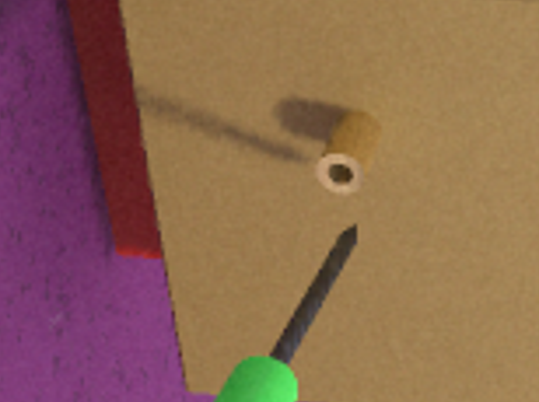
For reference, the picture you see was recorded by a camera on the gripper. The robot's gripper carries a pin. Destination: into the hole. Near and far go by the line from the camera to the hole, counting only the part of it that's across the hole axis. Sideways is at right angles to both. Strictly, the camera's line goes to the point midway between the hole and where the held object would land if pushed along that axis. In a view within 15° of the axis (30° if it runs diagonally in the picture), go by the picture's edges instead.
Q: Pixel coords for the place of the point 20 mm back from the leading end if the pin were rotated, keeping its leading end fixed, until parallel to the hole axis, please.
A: x=319, y=320
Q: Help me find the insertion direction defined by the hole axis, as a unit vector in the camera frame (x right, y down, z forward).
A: [0.10, -0.54, 0.84]
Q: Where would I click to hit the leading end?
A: x=355, y=225
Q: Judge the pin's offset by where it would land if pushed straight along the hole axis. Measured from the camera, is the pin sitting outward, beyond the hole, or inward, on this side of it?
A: Outward
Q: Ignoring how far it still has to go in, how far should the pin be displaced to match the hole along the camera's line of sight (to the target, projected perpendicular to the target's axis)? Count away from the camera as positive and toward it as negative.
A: -6.8 mm
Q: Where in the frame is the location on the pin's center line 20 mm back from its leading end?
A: x=314, y=298
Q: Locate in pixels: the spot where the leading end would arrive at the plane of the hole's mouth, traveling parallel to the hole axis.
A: x=357, y=220
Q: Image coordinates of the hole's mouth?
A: x=340, y=174
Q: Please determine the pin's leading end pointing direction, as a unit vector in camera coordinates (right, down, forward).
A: [0.12, -0.38, 0.92]
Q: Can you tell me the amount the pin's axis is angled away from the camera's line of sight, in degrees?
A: 32.2
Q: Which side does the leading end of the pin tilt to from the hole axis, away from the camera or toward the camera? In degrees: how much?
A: 9.2° away
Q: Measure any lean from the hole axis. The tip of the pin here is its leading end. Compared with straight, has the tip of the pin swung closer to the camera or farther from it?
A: farther
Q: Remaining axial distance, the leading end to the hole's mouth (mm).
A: 1.2 mm
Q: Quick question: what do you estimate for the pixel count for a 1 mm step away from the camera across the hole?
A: 5.6
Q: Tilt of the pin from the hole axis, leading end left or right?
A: right
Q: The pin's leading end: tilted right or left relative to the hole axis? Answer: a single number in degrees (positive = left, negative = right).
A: -4.9
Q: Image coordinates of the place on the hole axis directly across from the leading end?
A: x=338, y=179
